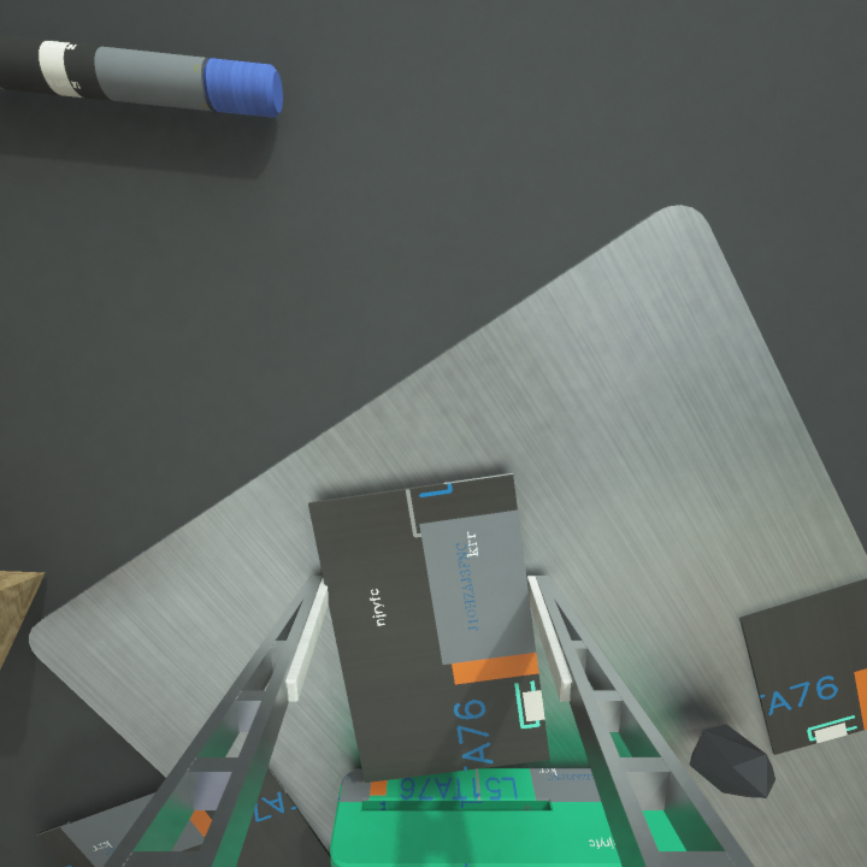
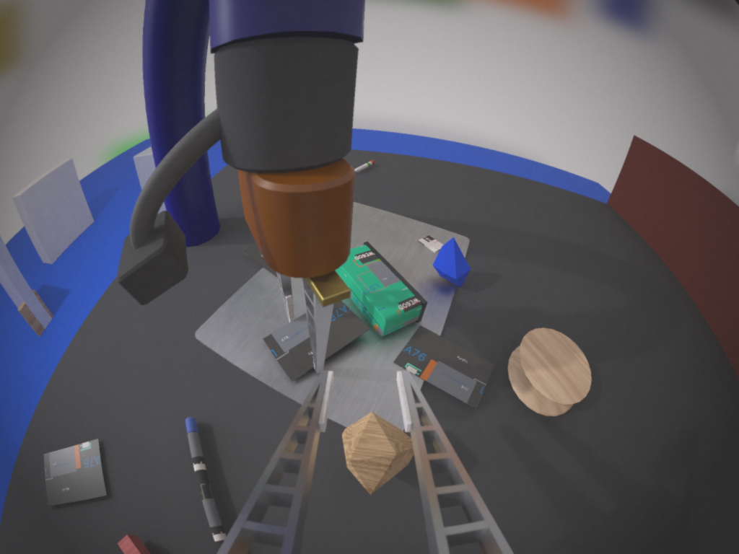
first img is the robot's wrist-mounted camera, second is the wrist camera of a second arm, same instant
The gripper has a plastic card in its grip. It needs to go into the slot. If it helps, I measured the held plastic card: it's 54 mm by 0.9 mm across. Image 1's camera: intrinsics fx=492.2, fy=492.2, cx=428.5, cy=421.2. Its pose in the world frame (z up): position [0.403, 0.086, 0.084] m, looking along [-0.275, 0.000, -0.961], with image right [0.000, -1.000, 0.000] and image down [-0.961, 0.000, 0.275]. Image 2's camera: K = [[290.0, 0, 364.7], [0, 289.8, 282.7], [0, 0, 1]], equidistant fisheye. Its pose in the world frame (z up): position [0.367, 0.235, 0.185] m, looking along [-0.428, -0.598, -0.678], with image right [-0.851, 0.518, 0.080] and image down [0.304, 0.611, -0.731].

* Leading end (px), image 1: [456, 770]
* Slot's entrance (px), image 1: [456, 804]
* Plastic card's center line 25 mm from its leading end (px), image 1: [444, 694]
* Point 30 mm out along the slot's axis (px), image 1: [457, 724]
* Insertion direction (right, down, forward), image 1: [0.00, 0.96, 0.27]
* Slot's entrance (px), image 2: [363, 306]
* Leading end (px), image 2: [352, 311]
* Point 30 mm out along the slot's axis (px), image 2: [336, 317]
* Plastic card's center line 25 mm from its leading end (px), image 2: [331, 324]
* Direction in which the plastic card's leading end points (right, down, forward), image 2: [0.77, -0.47, 0.44]
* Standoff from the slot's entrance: 13 mm
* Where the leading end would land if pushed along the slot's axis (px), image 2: [363, 306]
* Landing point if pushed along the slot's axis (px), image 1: [456, 804]
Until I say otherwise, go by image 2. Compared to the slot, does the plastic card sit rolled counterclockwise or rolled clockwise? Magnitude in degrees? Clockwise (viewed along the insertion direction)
0°
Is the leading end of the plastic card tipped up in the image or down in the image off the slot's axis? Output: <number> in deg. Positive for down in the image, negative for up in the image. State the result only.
-11
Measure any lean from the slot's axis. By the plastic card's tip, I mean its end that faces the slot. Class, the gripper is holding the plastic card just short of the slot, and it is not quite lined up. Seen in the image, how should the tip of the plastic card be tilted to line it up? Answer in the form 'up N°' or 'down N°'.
down 11°
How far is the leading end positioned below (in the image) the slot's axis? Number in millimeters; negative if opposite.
0
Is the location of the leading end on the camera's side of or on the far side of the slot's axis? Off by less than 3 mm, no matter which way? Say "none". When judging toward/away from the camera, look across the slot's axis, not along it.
none
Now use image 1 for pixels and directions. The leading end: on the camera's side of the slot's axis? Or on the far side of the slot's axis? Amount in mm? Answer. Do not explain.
0 mm
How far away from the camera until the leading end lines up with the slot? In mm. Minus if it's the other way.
0
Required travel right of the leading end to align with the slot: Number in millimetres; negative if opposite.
0
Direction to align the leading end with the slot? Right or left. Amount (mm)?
0 mm
